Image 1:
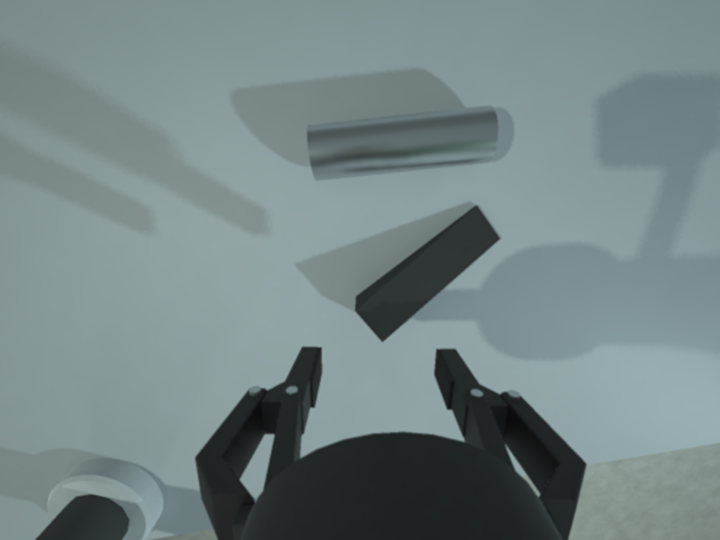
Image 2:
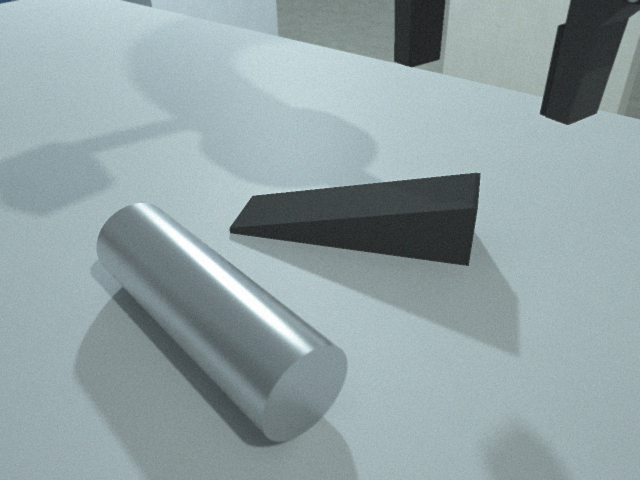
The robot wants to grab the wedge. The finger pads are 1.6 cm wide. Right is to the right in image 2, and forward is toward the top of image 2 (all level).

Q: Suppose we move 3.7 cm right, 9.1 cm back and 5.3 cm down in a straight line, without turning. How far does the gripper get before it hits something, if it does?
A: All the way
